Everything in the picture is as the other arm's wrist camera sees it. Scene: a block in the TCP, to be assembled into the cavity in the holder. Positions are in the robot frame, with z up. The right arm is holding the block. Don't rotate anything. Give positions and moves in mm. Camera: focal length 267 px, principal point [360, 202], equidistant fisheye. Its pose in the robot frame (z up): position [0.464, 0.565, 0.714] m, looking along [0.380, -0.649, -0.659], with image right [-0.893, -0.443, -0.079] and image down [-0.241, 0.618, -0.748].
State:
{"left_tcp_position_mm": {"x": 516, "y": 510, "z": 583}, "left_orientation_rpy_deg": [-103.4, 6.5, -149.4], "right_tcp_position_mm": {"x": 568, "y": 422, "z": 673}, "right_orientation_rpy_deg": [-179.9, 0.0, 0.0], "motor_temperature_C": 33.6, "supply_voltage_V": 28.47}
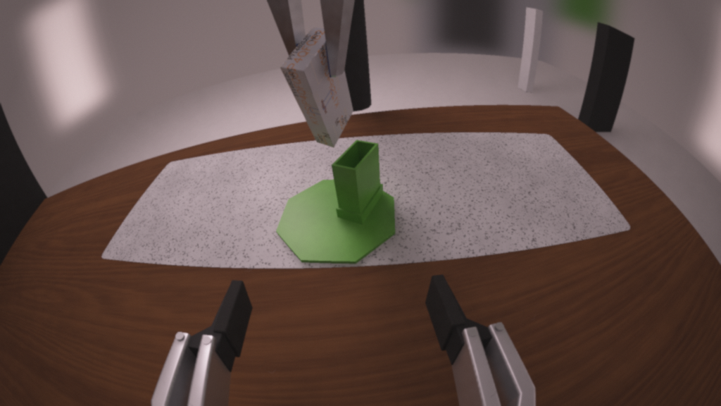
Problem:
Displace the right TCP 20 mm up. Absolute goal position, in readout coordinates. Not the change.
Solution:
{"x": 568, "y": 422, "z": 693}
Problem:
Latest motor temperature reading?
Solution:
33.6 C
